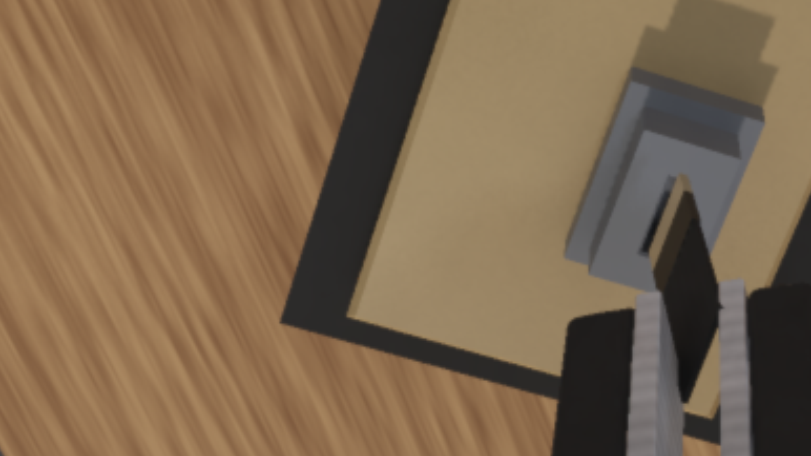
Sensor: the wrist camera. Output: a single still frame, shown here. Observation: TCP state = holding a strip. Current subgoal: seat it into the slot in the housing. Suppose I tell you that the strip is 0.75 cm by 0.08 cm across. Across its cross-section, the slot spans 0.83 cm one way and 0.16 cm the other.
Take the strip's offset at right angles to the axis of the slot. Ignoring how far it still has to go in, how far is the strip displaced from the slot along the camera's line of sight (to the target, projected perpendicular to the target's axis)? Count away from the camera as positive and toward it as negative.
-7.2 mm
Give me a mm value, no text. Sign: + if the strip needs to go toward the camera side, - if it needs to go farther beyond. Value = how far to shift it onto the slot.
-7.2
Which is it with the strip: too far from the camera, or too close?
Too close to the camera, 7.2 mm.
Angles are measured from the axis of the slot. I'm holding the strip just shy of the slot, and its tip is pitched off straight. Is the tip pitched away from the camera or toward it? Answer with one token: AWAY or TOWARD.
AWAY
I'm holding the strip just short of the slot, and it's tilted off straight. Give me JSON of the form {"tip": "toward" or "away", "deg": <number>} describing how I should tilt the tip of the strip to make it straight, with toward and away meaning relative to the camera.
{"tip": "toward", "deg": 8}
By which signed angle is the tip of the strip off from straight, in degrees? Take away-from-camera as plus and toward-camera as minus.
+8°
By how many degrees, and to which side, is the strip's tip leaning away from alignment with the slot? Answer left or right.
5 degrees, left
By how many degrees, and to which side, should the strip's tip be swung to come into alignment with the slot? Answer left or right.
5 degrees, right
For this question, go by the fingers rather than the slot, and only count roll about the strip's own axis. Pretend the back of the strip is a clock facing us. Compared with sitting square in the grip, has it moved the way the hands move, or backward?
It has moved the way the hands move, 31°.
